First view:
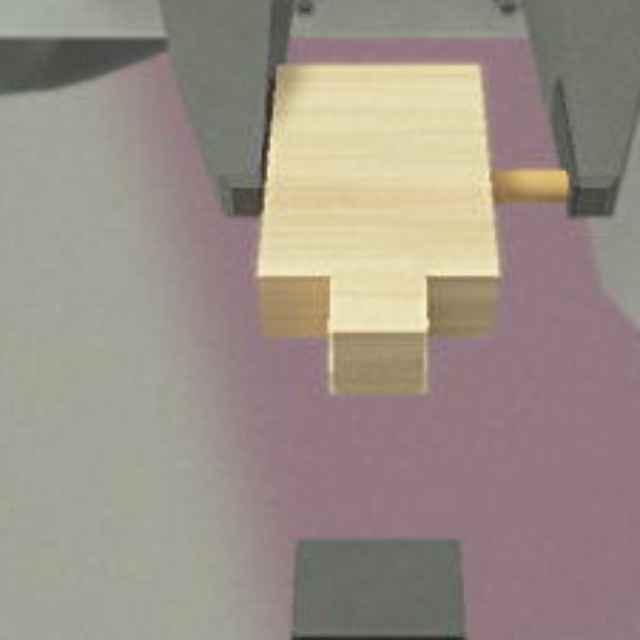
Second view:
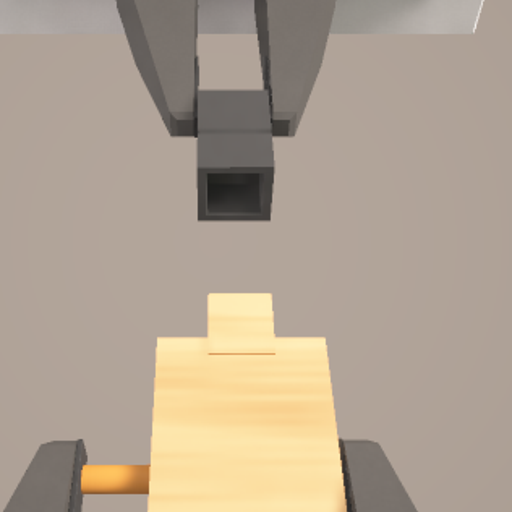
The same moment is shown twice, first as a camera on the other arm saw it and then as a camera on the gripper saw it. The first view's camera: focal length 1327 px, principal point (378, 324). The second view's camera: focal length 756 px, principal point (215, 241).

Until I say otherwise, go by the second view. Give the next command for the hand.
It's lined up and straight, so slide it straight in.
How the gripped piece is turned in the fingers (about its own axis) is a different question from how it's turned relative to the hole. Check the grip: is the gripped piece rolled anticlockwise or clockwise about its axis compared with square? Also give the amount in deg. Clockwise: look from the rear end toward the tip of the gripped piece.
0°
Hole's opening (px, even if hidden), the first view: (378, 585)
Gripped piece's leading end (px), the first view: (378, 363)
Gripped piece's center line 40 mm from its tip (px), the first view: (378, 127)
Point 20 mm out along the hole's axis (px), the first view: (378, 413)
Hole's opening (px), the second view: (234, 195)
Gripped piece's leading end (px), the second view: (238, 311)
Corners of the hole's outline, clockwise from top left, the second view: (207, 175), (263, 175), (260, 214), (207, 214)
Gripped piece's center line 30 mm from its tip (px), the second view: (245, 490)
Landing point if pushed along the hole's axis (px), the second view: (234, 195)
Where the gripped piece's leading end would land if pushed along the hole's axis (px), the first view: (378, 585)
